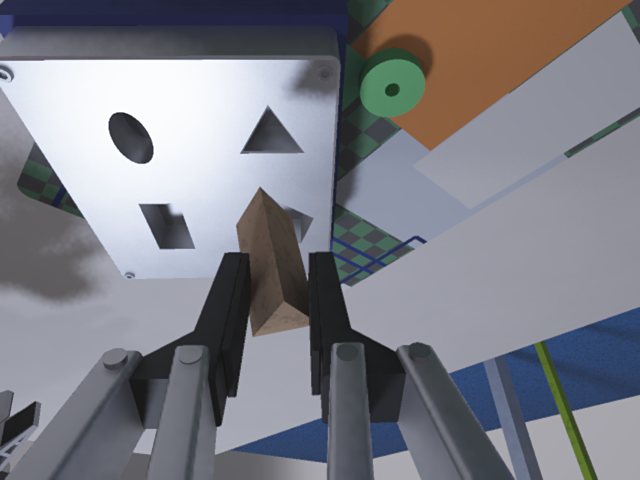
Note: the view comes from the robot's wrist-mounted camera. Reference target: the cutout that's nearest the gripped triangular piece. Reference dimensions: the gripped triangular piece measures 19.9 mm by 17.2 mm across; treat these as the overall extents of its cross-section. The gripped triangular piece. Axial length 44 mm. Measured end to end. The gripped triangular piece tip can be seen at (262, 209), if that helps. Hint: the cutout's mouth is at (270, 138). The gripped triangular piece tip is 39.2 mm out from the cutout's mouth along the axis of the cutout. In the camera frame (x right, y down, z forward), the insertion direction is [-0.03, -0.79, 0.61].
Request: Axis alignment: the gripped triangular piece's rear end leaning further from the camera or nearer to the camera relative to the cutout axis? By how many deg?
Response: 2° nearer

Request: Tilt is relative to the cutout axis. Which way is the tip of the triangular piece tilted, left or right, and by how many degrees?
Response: Left, 11 degrees

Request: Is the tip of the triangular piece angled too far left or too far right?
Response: Too far left

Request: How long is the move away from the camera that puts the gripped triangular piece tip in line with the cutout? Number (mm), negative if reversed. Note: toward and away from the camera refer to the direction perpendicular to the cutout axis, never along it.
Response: 0

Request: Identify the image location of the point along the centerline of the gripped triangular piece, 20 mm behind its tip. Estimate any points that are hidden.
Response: (271, 255)

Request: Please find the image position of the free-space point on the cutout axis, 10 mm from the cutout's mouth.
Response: (270, 154)

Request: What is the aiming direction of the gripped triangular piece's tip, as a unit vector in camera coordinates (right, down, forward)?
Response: [-0.23, -0.77, 0.60]

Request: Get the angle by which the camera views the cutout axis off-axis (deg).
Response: 39

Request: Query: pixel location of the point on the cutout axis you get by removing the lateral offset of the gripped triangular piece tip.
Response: (266, 210)

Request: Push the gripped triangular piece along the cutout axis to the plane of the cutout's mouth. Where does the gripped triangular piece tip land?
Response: (267, 137)
